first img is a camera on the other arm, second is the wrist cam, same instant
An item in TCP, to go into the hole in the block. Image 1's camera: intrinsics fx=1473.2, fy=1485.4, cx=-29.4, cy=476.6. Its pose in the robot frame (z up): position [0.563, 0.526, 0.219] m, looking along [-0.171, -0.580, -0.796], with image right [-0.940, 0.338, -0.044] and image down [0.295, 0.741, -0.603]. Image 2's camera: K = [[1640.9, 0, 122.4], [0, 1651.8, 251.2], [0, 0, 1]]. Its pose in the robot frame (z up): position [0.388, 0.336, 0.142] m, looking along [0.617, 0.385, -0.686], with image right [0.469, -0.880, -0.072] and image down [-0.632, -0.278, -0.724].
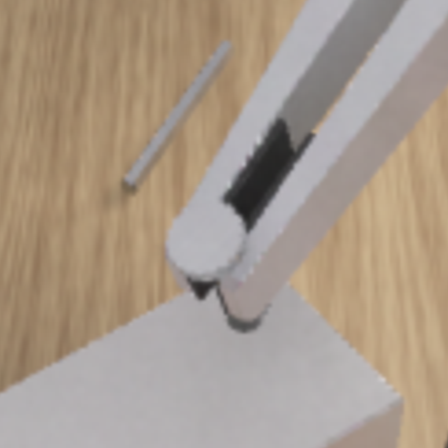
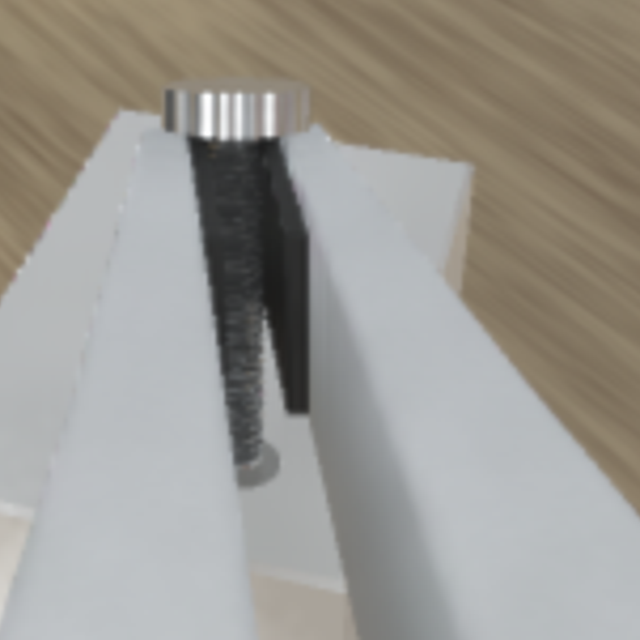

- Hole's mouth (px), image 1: [244, 318]
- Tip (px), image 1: [256, 304]
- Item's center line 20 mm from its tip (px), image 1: [224, 262]
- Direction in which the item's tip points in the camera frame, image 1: [0.43, 0.23, 0.88]
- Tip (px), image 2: [233, 460]
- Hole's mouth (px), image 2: [244, 461]
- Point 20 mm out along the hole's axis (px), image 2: [246, 276]
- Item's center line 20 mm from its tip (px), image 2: [235, 222]
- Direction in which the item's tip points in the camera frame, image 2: [0.01, 0.98, 0.21]
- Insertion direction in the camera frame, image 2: [0.04, 0.79, 0.61]
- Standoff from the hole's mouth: 2.2 mm
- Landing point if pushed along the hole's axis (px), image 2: [233, 479]
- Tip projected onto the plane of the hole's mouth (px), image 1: [256, 313]
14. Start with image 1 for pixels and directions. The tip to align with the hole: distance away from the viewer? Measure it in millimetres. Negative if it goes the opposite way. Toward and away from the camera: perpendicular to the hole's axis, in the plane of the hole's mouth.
-1.1
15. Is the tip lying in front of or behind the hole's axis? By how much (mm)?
1.1 mm behind
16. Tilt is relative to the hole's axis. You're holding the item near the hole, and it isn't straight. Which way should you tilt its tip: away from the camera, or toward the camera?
toward
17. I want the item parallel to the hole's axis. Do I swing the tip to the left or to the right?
Left
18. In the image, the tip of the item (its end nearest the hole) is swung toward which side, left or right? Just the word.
right
